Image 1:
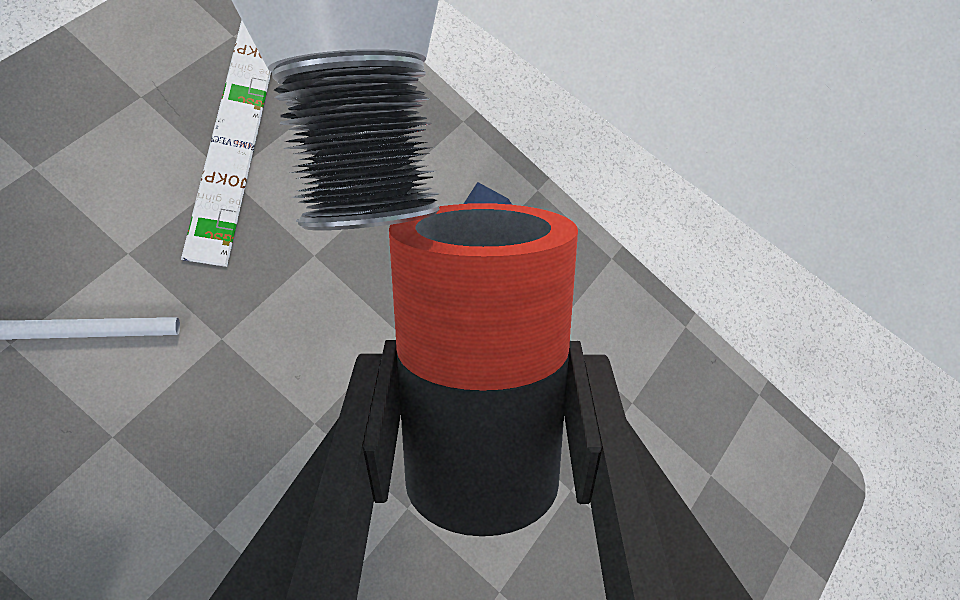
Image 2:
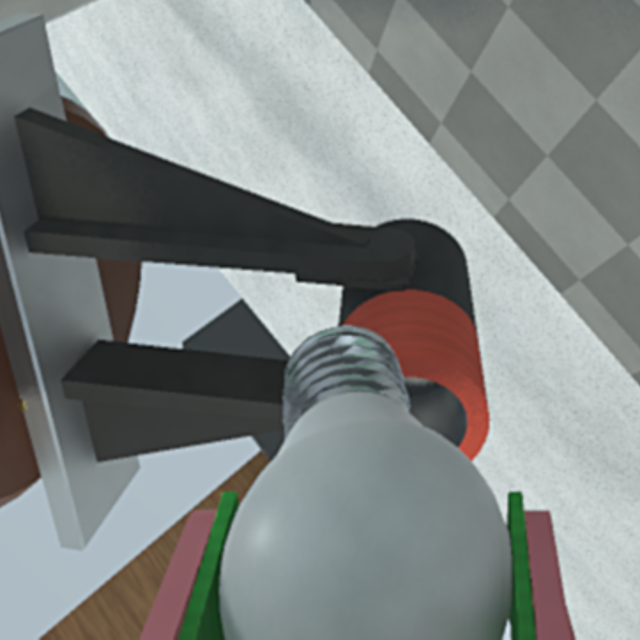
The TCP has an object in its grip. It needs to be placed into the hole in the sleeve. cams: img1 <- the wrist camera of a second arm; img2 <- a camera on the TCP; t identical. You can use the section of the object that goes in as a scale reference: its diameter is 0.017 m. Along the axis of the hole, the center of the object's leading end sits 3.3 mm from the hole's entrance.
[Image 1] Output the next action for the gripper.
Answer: Swing the object's back end 4° to the right and 9° nearer to the camera, pivoting on its leading end. Move the object 14.1 mm to the right and 7.9 mm further from the camera. Then push it straight in.
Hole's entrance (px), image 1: x=483, y=225
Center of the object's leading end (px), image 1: x=370, y=219
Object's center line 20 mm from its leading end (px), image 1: x=344, y=35
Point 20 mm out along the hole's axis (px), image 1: x=484, y=65
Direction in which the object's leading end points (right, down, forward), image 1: [0.09, 0.96, 0.26]
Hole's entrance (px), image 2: x=409, y=425
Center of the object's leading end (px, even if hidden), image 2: x=341, y=374
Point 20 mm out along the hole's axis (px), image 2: x=411, y=533
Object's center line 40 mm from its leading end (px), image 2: x=373, y=602
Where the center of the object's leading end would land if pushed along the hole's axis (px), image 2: x=343, y=359
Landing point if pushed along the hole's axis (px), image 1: x=373, y=246

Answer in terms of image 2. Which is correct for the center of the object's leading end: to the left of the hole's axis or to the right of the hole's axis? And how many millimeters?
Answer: Left, 10.3 mm
